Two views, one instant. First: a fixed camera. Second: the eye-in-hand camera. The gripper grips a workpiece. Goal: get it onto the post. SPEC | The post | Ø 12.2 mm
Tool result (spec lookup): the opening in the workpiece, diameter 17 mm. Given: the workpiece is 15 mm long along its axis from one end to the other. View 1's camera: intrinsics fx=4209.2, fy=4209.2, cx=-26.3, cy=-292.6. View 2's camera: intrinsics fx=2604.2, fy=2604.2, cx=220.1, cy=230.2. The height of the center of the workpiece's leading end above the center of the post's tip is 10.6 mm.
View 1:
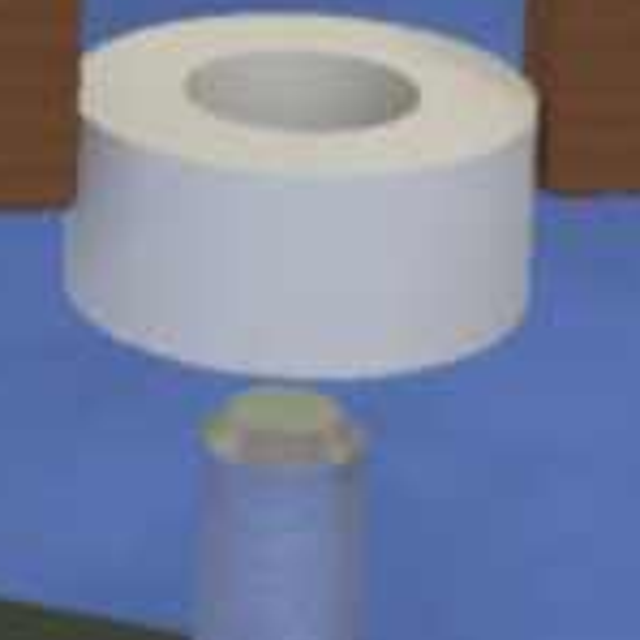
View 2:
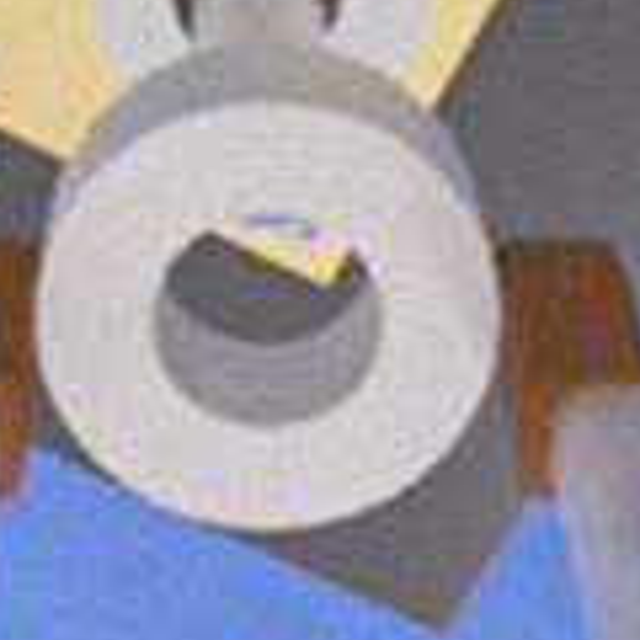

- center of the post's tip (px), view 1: (284,409)
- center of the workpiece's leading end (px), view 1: (294,287)
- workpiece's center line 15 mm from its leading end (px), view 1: (302,91)
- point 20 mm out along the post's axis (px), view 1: (295,154)
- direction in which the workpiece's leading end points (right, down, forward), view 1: [-0.02, 0.97, 0.26]
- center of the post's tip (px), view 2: (264,169)
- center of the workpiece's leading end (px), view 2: (265,244)
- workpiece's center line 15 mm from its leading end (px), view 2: (267,322)
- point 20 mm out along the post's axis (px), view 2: (269,265)
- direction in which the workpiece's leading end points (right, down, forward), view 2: [0.00, -0.37, 0.93]
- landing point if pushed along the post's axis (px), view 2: (263,194)
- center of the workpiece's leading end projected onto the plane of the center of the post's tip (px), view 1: (288,422)

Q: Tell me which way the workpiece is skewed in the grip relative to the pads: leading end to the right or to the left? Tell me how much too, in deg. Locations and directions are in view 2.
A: 0°

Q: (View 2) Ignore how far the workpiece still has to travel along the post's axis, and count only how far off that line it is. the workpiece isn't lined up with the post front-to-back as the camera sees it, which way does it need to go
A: forward, toward the camera

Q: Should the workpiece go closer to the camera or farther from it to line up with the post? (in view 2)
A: Closer

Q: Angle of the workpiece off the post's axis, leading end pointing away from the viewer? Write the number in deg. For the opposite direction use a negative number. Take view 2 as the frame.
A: 0

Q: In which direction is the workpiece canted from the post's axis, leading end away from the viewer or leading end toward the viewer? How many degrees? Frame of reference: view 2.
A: 0°

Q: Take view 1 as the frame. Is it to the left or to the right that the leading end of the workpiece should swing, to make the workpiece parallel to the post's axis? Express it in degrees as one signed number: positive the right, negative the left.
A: 0
